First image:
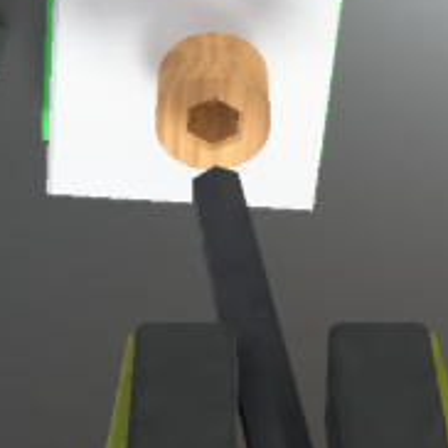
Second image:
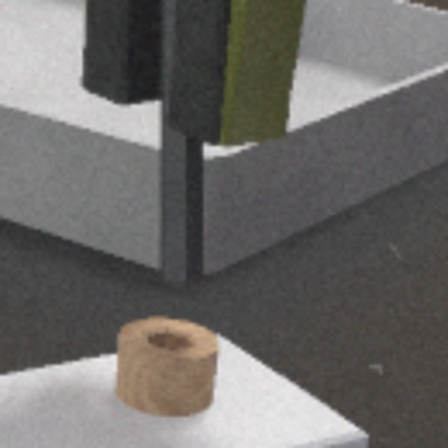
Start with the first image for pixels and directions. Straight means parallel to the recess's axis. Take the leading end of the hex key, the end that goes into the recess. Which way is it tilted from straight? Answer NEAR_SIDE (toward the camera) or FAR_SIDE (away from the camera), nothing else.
NEAR_SIDE
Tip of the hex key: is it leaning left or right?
Left.
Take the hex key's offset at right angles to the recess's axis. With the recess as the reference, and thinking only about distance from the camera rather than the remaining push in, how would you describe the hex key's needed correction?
Closer to the camera
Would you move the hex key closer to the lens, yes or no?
Yes
